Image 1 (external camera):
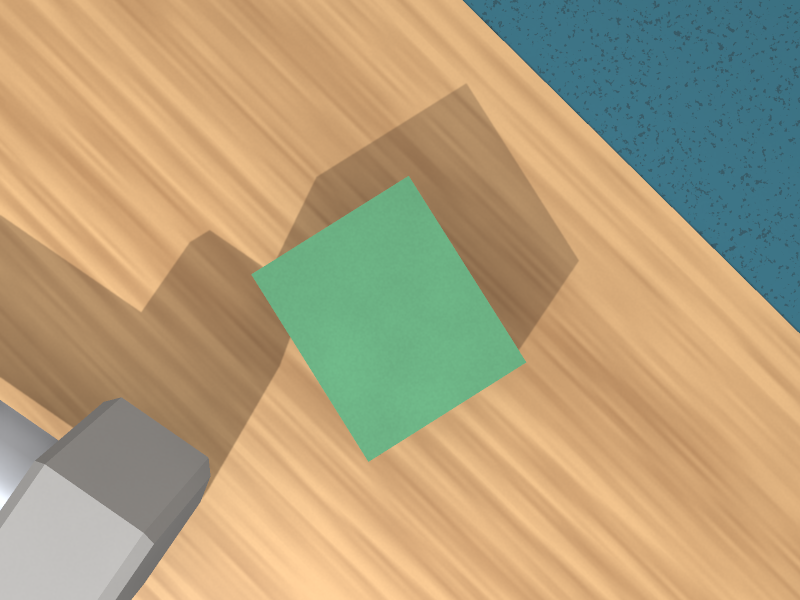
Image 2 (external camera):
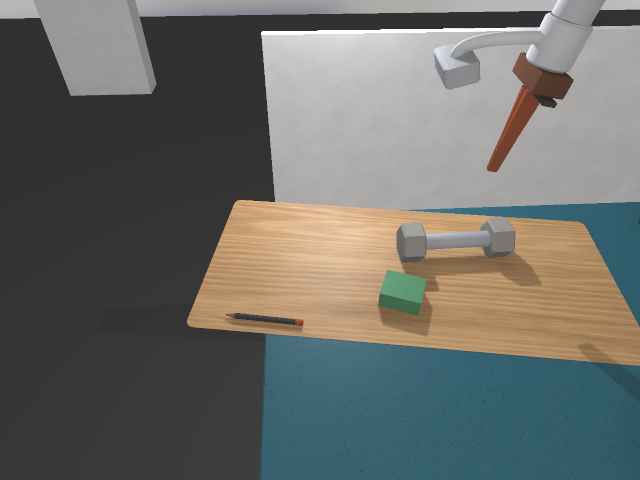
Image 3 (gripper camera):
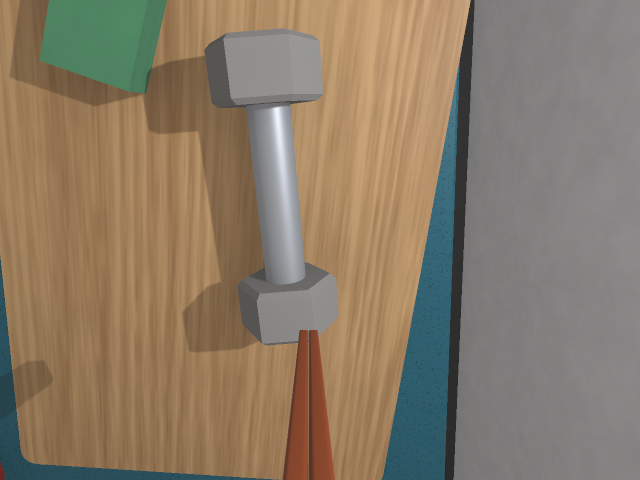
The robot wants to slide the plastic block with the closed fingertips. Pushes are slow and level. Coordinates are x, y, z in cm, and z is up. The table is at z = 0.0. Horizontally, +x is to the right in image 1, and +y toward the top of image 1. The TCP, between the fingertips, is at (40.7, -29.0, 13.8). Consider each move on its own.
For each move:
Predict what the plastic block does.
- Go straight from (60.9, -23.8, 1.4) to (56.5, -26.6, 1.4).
It slides, and turns counterclockwise by about 30° (seen from above).
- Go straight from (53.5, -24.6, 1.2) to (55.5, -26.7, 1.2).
It slides along with almost no turn.
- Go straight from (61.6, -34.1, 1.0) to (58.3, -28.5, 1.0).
It slides, and turns counterclockwise by about 20° (seen from above).
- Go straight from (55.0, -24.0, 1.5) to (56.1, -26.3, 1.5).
It slides along with almost no turn.
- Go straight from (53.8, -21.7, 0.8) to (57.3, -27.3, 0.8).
It slides, and turns clockwise by about 15° (seen from above).
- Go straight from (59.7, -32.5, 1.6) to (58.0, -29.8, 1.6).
It slides along with almost no turn.
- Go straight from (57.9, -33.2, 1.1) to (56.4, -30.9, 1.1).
It slides, and turns clockwise by about 15° (seen from above).
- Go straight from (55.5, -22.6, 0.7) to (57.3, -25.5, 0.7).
It slides, and turns clockwise by about 10° (seen from above).
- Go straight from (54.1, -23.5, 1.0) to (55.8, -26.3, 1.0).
It slides along with almost no turn.
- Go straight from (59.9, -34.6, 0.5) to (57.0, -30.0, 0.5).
It slides, and turns clockwise by about 15° (seen from above).
